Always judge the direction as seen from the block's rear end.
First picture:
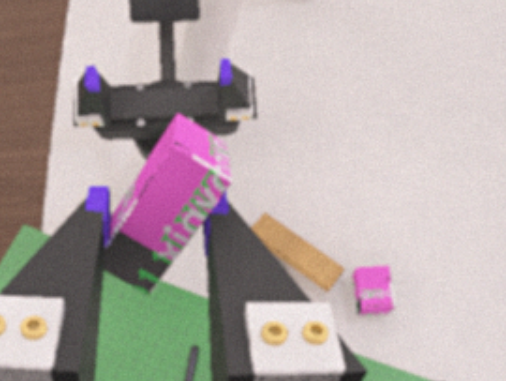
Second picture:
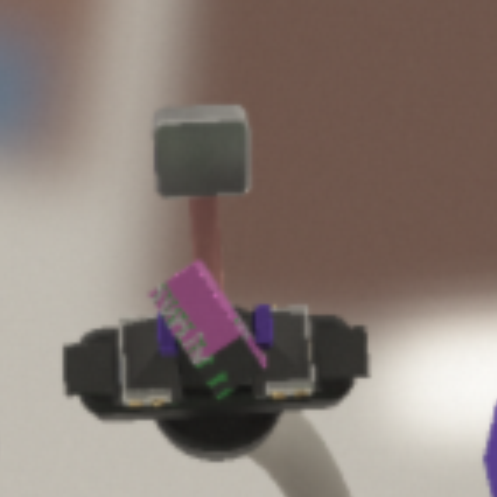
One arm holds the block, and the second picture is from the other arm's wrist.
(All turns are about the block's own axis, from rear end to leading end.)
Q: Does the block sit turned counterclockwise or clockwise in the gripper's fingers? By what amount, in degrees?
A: 30° clockwise
